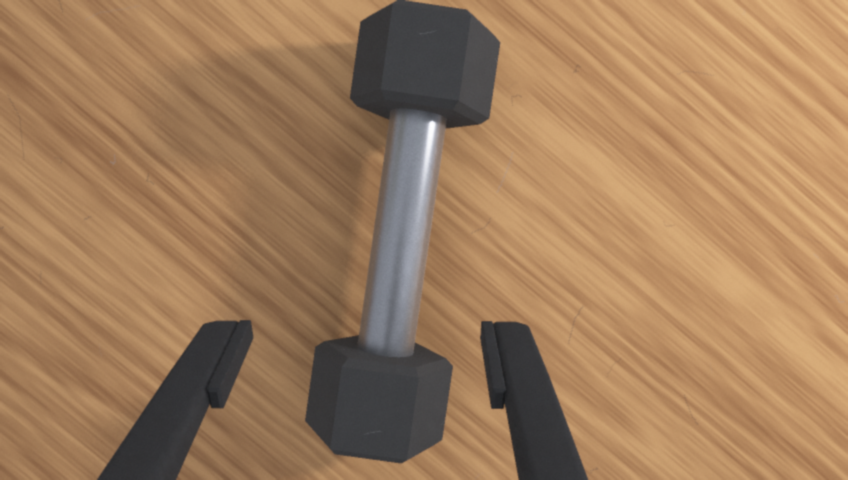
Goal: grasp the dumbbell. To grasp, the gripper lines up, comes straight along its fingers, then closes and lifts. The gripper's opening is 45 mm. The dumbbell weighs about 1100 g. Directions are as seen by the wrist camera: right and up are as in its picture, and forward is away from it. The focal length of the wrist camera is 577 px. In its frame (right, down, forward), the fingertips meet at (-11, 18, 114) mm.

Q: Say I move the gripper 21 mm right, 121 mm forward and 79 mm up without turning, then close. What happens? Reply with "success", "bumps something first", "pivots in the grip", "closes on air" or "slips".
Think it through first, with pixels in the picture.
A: Open fingertips: (392, 87) and (503, 88)
Their height above the table: 33 mm
Way in: a finger hits the dumbbell at (389, 92).
Answer: bumps something first

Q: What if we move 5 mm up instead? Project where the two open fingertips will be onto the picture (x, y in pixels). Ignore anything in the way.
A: (253, 301) and (480, 302)

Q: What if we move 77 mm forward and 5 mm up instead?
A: (322, 276) and (457, 277)
